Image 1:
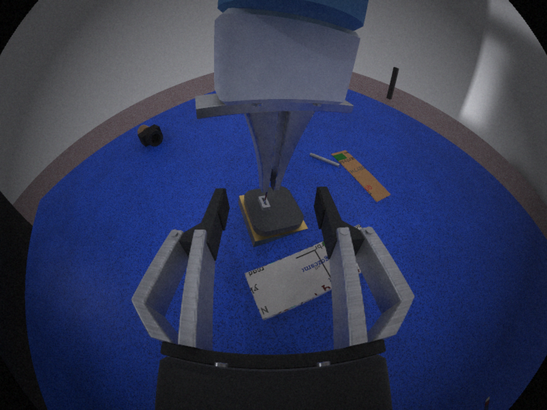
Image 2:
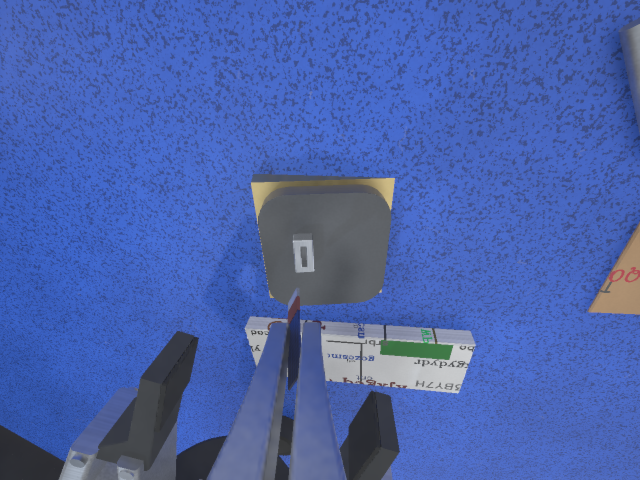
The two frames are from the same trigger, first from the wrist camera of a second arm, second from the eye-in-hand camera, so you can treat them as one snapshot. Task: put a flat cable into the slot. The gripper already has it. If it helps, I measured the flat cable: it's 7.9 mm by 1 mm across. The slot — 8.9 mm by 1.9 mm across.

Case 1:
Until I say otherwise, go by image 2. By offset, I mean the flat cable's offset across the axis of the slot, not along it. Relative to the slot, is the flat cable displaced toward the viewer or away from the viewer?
Away from the viewer
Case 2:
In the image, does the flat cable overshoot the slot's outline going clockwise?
Yes.
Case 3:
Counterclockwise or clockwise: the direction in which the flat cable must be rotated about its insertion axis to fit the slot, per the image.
counterclockwise
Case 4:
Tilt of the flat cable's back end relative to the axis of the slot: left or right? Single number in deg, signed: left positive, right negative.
-3
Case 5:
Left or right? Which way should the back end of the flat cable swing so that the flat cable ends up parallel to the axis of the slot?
left
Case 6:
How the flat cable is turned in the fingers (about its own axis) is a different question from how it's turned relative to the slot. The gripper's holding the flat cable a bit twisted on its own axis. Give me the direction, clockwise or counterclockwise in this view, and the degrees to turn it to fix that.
Counterclockwise, 26°
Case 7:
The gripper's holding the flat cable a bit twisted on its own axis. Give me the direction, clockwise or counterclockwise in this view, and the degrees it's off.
Clockwise, 26°
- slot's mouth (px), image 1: (264, 201)
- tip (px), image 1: (264, 200)
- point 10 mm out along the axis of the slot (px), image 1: (265, 193)
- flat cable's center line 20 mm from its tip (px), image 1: (269, 181)
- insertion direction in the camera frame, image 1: [-0.15, 0.67, 0.73]
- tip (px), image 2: (293, 296)
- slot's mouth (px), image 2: (303, 257)
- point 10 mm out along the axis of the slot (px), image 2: (303, 275)
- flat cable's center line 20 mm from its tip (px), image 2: (294, 346)
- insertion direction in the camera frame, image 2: [-0.06, -0.53, 0.85]
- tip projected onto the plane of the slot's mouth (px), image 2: (294, 276)
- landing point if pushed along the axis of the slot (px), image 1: (263, 208)
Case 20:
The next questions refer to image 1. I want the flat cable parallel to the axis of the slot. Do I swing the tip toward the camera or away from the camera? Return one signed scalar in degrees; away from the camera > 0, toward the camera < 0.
1
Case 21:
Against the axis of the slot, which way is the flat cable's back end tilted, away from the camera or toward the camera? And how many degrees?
1 degree away
